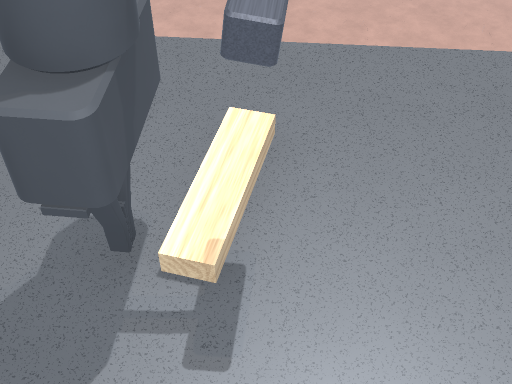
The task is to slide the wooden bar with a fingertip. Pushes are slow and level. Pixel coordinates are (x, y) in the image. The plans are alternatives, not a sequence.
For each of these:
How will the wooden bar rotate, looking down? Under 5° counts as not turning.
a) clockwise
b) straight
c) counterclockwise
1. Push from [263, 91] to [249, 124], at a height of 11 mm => b
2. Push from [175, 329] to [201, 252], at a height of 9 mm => b
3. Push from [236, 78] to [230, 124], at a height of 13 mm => b
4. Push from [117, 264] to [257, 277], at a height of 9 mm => c
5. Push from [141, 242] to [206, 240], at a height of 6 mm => c
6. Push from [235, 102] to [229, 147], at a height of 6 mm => b
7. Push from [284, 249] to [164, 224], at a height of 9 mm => a
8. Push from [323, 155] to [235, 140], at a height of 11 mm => c
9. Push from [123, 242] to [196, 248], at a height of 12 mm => c
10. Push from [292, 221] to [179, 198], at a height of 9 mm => a
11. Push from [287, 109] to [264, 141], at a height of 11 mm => b
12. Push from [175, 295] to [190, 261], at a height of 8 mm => b
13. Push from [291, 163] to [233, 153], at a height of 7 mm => c
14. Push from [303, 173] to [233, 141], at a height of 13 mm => c
